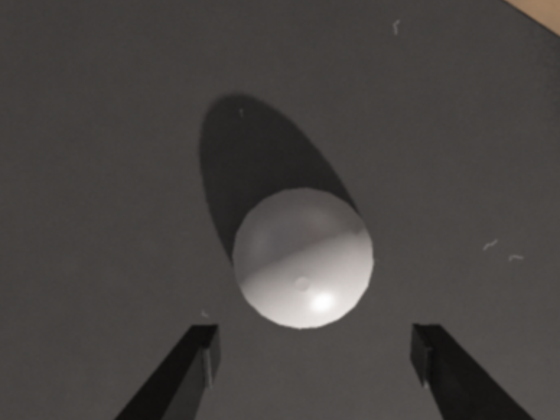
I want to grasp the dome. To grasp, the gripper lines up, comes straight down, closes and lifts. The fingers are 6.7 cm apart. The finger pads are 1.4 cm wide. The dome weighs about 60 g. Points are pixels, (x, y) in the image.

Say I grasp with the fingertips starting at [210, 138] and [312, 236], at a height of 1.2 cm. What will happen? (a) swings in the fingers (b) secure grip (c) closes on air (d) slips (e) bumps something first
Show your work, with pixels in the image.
Way in: a finger hits the dome at [313, 271].
Answer: e
